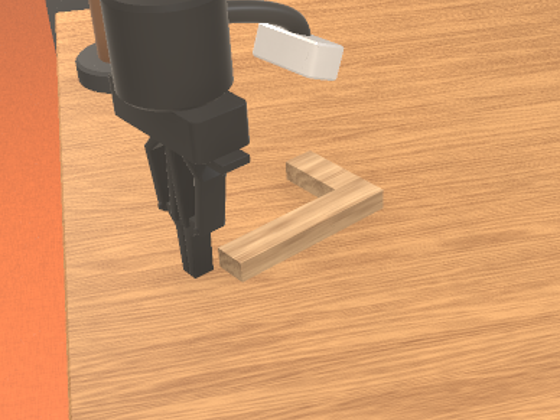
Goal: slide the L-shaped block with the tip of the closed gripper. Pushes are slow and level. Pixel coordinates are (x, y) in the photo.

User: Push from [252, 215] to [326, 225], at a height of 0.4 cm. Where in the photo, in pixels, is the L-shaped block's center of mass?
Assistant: [310, 211]

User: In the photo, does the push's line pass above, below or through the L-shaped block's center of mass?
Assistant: Below it

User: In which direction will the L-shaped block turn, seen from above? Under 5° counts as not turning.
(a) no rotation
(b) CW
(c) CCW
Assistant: c
